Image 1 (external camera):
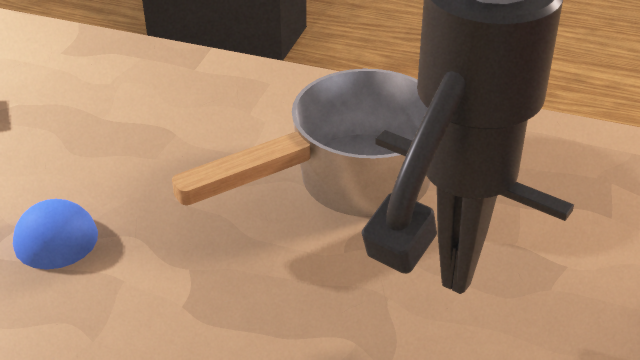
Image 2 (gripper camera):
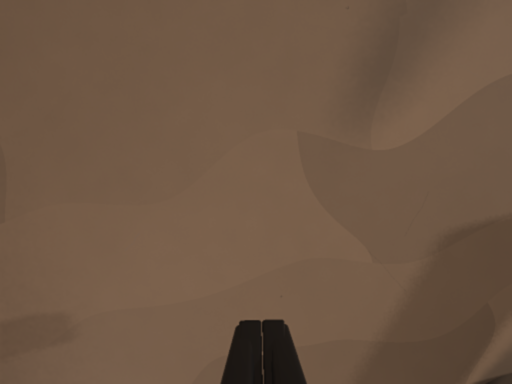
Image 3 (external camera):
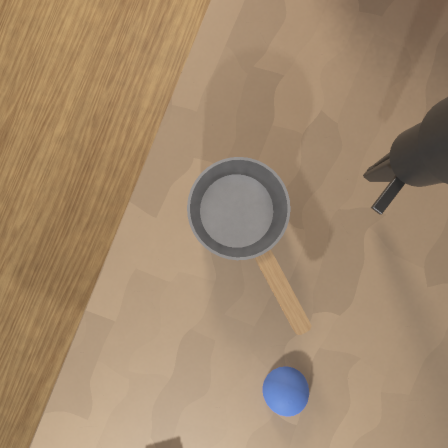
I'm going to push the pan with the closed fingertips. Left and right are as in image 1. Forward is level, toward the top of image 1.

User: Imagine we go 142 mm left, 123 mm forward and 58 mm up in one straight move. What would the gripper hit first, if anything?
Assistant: Nothing
